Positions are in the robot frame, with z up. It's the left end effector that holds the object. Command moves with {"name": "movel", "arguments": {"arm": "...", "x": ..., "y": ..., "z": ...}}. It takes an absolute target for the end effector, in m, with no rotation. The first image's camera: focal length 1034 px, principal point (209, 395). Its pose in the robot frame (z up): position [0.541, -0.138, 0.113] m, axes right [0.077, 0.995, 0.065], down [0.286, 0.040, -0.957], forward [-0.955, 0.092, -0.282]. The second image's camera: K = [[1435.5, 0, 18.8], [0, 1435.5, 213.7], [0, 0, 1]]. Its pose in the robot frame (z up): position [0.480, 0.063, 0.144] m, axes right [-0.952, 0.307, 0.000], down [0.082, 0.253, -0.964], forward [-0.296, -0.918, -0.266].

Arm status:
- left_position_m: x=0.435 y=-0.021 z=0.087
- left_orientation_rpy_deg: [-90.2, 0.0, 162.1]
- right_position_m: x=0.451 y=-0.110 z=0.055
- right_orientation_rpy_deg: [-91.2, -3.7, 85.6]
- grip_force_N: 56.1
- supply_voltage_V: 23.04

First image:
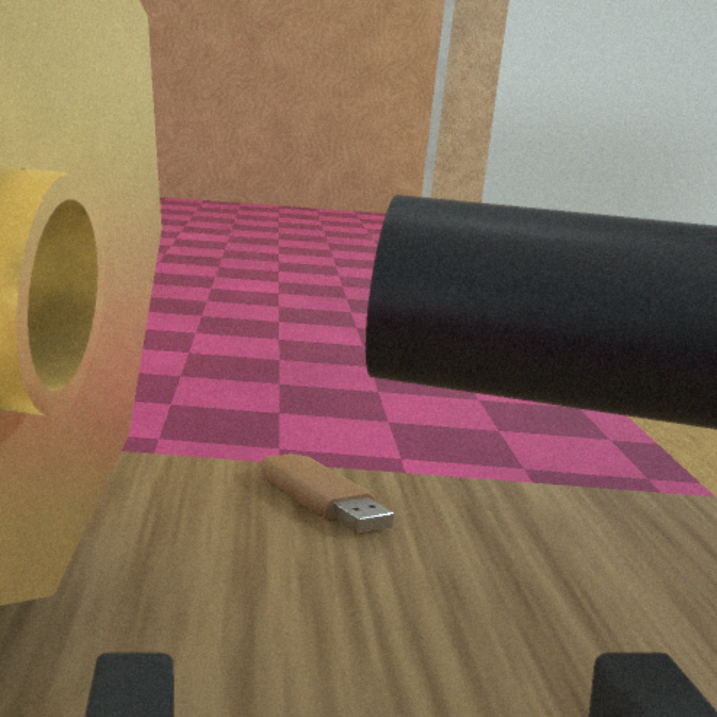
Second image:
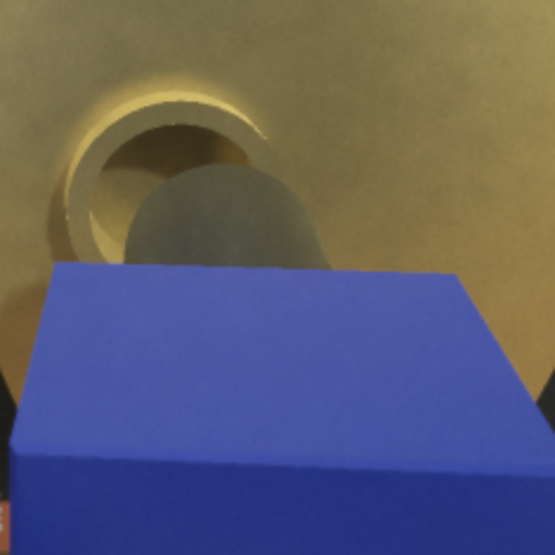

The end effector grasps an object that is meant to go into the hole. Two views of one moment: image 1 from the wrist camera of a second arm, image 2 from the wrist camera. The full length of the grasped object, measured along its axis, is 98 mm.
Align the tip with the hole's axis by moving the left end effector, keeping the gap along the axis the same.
{"name": "movel", "arguments": {"arm": "left", "x": 0.436, "y": -0.021, "z": 0.081}}
